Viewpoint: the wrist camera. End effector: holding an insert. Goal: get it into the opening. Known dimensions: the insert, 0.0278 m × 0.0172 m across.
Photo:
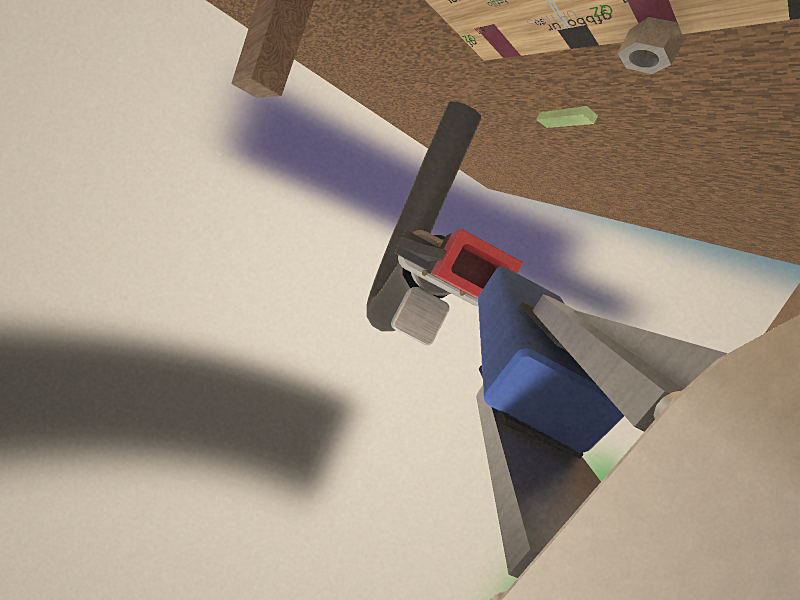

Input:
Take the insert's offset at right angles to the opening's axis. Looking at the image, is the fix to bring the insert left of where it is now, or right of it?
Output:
The fix is to bring it left.
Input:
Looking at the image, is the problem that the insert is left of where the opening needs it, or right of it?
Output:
It's right of it.
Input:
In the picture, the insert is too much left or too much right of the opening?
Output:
Too much right
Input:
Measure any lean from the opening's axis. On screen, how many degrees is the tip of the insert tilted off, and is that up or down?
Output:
15°, up
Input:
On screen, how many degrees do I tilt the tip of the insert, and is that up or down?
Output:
15°, down
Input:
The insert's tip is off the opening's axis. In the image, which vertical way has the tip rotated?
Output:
Up
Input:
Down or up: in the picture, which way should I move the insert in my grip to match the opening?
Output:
up
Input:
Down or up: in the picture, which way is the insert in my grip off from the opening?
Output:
down
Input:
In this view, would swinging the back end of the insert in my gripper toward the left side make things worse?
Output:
Yes
